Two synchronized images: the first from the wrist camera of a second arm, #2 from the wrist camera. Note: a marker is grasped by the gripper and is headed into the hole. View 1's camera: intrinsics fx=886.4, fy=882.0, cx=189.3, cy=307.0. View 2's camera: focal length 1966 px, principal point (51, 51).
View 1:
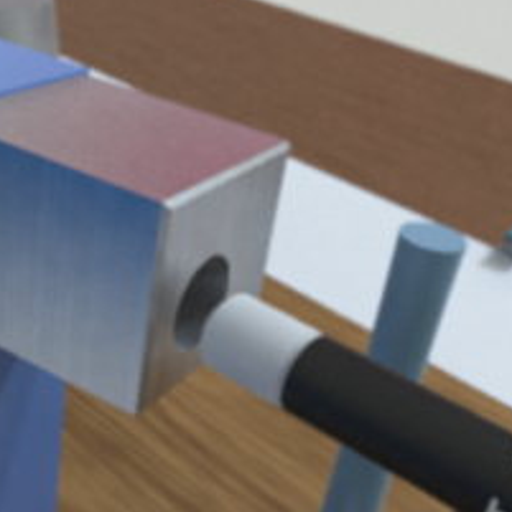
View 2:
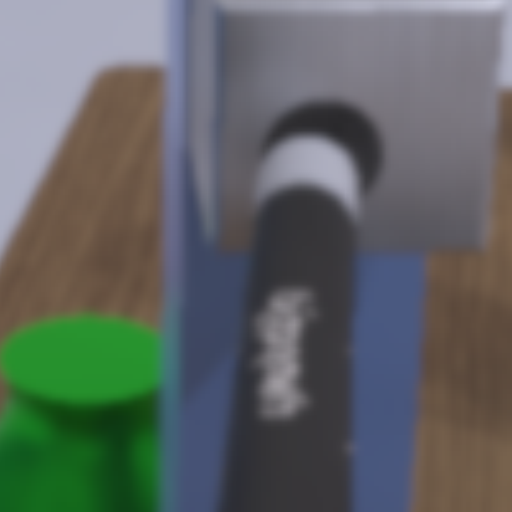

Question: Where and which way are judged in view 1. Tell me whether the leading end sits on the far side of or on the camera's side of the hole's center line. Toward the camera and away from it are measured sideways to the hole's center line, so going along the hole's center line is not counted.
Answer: Camera's side
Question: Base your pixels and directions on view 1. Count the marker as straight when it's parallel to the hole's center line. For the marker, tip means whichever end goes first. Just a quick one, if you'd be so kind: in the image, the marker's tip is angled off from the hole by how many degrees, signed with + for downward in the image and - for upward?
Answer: -4°
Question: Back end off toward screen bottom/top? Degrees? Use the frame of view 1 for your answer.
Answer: Toward screen bottom, 4°
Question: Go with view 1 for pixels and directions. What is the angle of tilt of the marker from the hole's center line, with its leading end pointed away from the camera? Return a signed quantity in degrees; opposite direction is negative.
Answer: 8
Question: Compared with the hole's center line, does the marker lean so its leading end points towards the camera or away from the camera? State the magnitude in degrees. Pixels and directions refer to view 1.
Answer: Away, 8°
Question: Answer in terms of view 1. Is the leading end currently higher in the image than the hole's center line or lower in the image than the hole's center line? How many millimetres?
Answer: Lower, 2.1 mm
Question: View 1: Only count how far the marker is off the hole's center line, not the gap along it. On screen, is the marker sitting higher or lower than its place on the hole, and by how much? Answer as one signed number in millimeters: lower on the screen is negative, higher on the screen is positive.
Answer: -2.1 mm
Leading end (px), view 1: (222, 327)
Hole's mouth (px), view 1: (202, 303)
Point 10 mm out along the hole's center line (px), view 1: (262, 329)
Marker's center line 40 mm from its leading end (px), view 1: (482, 470)
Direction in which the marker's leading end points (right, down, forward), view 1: [-0.75, -0.41, 0.52]
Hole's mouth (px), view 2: (322, 156)
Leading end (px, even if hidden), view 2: (307, 179)
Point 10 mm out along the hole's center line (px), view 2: (334, 189)
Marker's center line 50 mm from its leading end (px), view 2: (293, 378)
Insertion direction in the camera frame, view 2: [0.00, -0.33, 0.94]
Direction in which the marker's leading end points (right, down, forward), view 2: [0.15, -0.32, 0.94]
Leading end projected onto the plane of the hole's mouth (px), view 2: (302, 163)
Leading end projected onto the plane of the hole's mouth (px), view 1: (192, 314)
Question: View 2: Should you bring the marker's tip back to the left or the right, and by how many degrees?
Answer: The left, 8°
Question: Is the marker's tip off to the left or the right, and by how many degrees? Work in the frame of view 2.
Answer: The right, 8°
